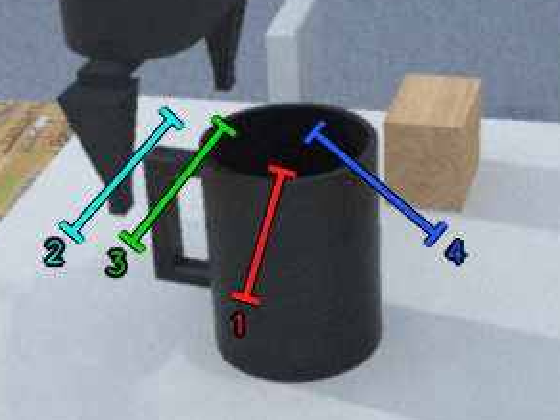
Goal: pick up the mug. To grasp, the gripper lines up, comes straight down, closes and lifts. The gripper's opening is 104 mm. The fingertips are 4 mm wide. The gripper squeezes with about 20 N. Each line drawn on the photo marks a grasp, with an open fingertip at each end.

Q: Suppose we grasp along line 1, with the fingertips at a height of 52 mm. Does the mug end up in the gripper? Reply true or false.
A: true
